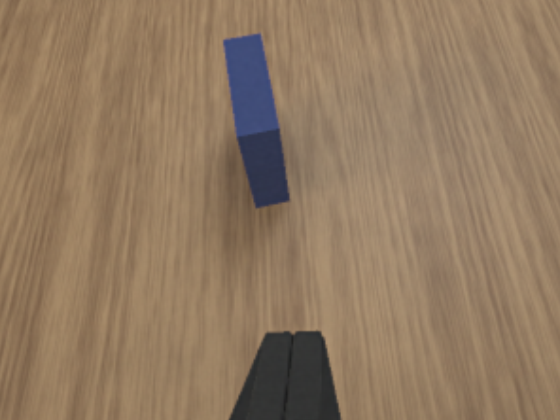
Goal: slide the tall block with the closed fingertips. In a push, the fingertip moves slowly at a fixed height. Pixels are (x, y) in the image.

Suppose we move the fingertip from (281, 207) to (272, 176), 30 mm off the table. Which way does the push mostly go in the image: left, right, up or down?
up

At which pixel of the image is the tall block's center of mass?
(258, 124)

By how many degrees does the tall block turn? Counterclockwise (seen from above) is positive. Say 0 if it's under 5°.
0
